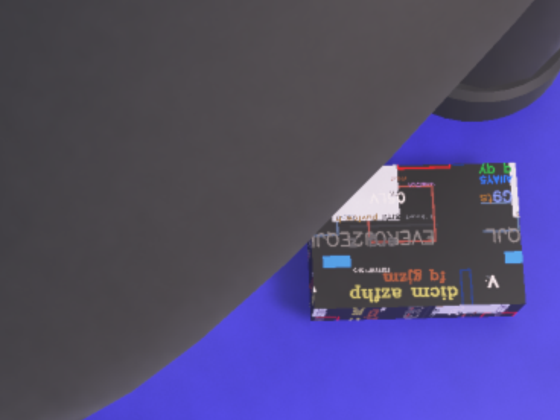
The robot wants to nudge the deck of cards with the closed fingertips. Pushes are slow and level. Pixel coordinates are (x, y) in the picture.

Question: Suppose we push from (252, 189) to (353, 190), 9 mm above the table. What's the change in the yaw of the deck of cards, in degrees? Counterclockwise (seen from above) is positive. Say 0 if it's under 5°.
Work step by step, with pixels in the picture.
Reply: In the picture, it goes mostly right.
The center of mass is at (411, 242).
The push's line passes above the center of mass.
Pushing right, above the center of mass, turns it clockwise.
Answer: -21
